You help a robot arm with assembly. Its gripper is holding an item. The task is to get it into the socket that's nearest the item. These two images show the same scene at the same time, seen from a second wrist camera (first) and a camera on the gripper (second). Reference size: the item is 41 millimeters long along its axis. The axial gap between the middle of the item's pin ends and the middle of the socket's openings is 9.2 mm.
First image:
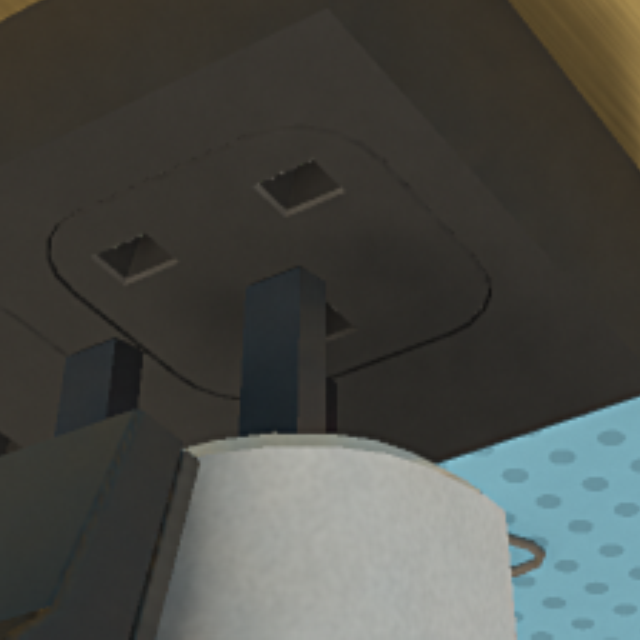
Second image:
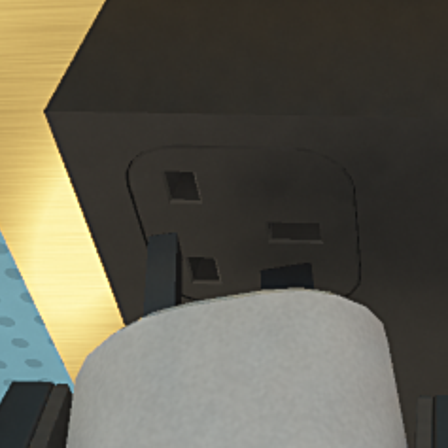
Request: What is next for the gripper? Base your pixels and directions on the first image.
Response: Tilt the item's rear end 10 deg to the left and 9 deg toward the viewer, pivoting on its leading end. Then slide it straight in.
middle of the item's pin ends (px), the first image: [255, 348]
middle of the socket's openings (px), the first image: [271, 276]
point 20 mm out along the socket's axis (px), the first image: [231, 444]
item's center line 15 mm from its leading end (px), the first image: [248, 498]
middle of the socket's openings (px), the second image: [249, 232]
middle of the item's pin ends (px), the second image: [238, 279]
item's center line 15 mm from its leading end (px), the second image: [241, 366]
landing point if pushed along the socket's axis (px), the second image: [250, 232]
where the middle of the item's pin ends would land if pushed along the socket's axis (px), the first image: [271, 276]
